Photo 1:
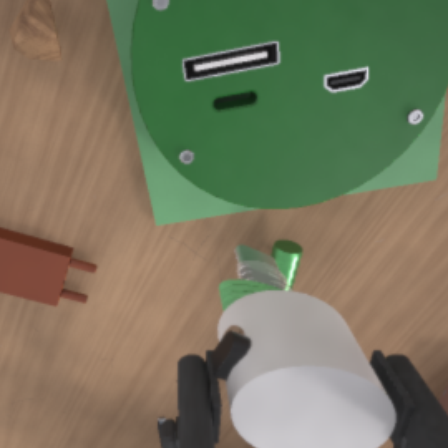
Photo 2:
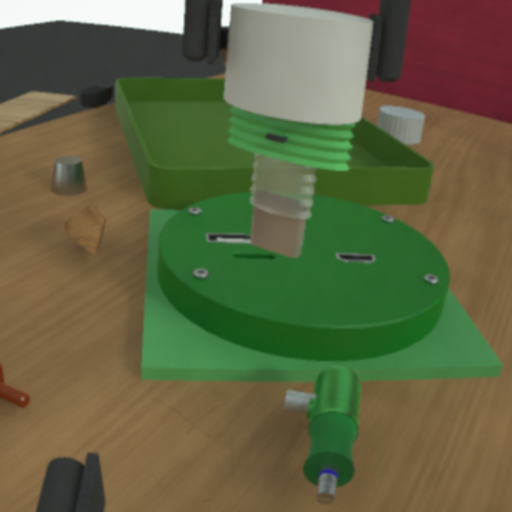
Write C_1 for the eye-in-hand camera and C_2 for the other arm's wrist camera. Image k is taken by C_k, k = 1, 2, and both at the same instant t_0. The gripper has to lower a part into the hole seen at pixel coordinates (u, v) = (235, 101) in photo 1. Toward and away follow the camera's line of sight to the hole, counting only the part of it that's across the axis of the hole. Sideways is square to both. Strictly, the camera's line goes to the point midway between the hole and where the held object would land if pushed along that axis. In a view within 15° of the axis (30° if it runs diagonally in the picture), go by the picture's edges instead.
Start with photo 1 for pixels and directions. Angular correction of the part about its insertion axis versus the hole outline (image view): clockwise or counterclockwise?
counterclockwise
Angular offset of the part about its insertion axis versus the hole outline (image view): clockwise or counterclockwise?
clockwise
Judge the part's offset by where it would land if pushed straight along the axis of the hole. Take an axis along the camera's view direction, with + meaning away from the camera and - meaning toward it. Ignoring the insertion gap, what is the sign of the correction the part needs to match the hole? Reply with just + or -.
-
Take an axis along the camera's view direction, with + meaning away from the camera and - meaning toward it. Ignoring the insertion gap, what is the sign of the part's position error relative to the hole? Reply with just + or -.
+
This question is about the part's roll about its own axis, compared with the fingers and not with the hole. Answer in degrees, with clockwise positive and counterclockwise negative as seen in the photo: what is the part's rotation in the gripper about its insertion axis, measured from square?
+25°
